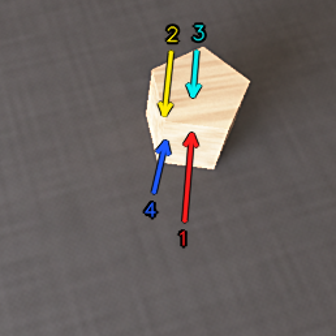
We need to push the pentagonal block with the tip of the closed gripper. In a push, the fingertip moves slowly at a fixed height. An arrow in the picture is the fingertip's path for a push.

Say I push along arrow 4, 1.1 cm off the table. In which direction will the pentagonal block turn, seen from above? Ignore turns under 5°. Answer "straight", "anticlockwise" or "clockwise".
clockwise
